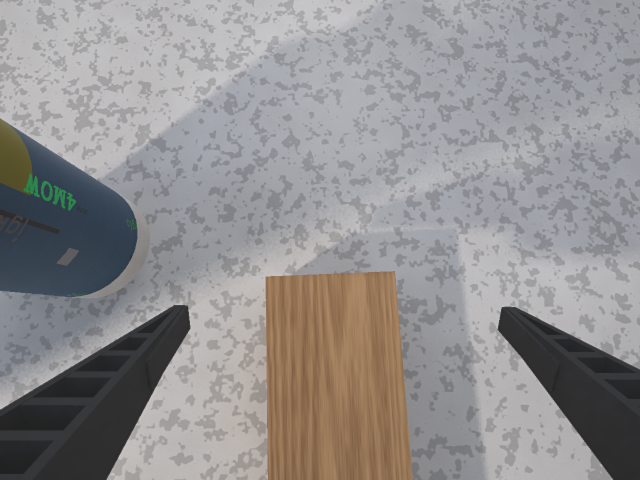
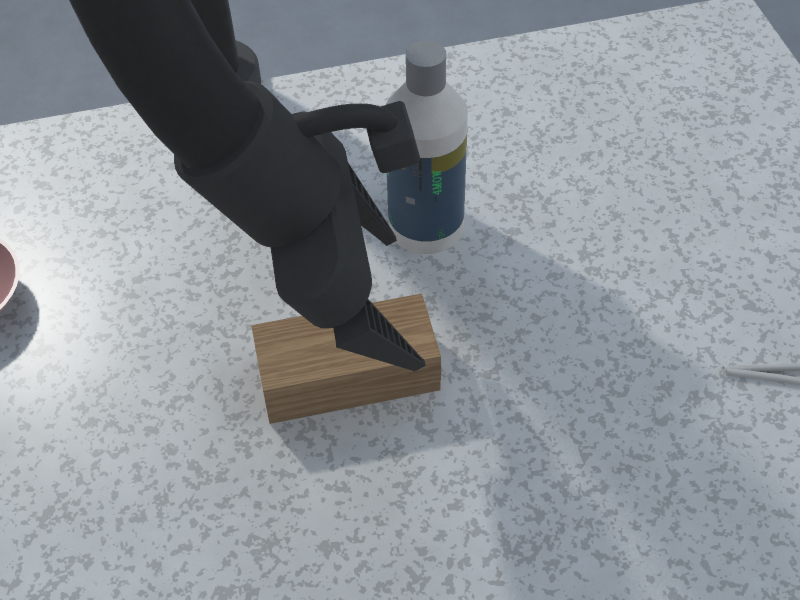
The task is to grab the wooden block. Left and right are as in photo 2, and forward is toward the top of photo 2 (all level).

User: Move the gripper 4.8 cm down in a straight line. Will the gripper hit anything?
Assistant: No
